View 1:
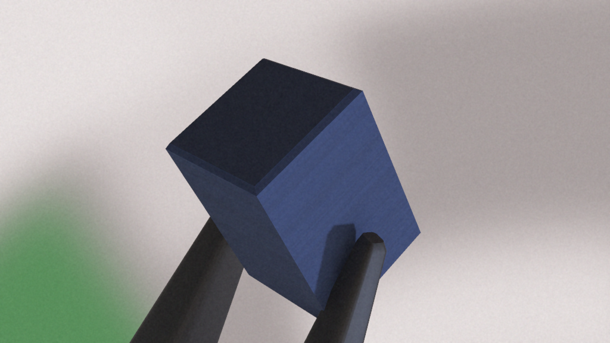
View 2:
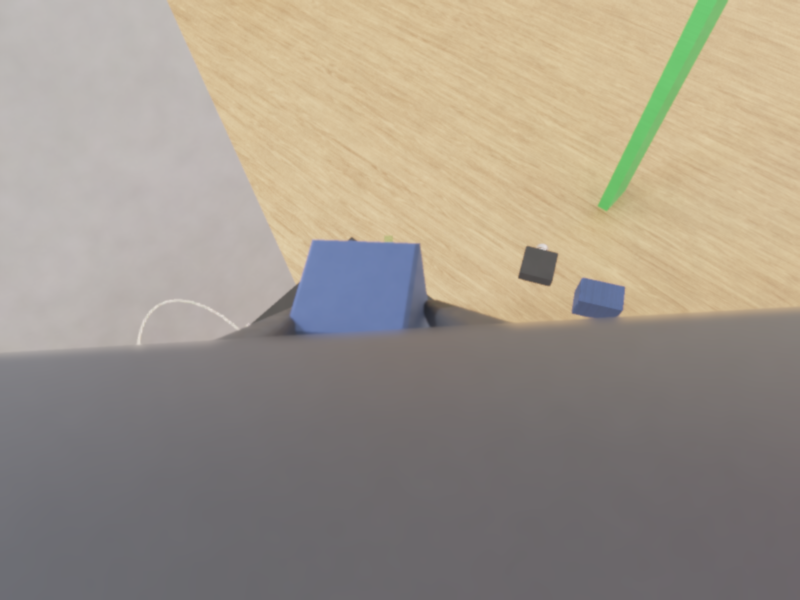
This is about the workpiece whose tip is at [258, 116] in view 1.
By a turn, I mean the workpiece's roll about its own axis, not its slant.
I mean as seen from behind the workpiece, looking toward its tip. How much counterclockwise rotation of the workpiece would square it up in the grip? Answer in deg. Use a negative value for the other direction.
13
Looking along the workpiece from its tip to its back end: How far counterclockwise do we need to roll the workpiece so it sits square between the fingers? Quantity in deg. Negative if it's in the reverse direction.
-13
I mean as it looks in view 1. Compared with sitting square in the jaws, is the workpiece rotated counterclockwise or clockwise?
counterclockwise
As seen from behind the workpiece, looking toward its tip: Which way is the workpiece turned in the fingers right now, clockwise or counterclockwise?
clockwise
